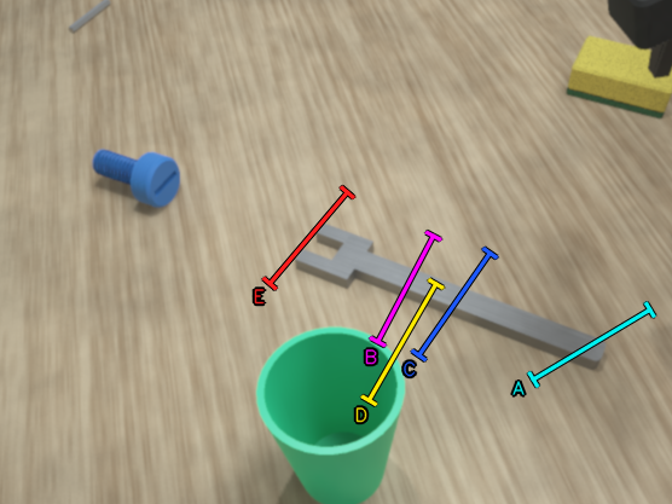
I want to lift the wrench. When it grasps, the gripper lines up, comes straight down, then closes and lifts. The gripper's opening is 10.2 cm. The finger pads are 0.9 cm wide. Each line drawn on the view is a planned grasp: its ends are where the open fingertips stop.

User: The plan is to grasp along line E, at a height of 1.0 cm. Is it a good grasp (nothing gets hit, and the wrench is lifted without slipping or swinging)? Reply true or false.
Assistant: false
